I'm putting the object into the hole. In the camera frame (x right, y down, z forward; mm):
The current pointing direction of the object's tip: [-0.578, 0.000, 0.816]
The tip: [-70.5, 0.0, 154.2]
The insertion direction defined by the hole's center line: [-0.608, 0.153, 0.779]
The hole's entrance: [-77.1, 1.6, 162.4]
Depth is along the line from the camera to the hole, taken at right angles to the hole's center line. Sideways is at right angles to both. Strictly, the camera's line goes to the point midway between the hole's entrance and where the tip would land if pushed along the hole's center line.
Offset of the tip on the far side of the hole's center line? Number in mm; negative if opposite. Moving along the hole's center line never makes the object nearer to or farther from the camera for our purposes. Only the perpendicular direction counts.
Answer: +0.1

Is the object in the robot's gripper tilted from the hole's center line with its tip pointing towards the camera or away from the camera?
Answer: Away

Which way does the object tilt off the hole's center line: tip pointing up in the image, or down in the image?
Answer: Up
